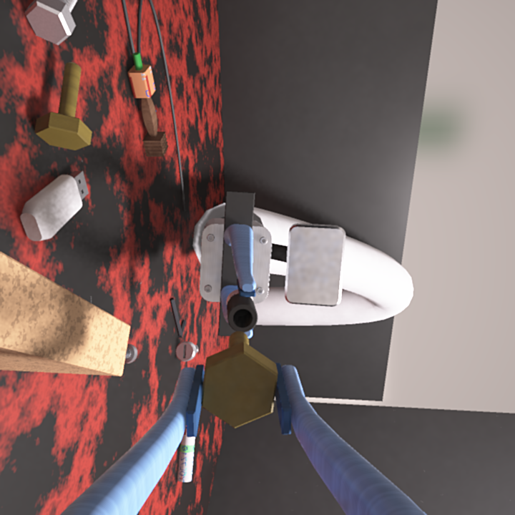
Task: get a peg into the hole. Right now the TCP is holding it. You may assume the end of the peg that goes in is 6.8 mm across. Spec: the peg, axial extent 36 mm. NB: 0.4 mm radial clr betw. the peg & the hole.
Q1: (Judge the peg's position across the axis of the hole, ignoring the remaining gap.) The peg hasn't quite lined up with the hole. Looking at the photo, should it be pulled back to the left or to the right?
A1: It should be pulled back to the right.

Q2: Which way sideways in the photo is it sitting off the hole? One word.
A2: left

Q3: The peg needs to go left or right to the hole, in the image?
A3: Right

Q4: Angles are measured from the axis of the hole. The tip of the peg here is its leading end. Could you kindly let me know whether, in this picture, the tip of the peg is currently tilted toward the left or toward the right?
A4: The tip is tilted toward the right.

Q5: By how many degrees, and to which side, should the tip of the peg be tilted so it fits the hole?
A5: 3° to the left

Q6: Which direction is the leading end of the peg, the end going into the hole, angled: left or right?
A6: right

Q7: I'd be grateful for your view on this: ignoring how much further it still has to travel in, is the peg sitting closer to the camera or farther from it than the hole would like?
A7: farther

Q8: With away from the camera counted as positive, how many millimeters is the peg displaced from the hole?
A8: 1.9 mm
